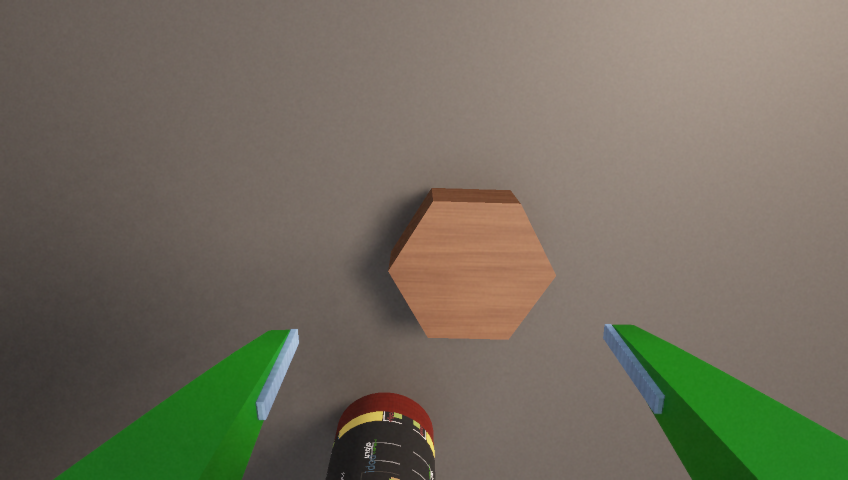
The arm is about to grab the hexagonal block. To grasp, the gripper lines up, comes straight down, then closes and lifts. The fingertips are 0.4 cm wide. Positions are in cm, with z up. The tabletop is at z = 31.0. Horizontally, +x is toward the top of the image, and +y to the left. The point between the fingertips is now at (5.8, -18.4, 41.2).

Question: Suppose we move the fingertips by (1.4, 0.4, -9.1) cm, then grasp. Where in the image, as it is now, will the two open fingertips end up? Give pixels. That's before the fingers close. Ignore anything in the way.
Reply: (334, 195) and (523, 193)

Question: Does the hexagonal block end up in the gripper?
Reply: No
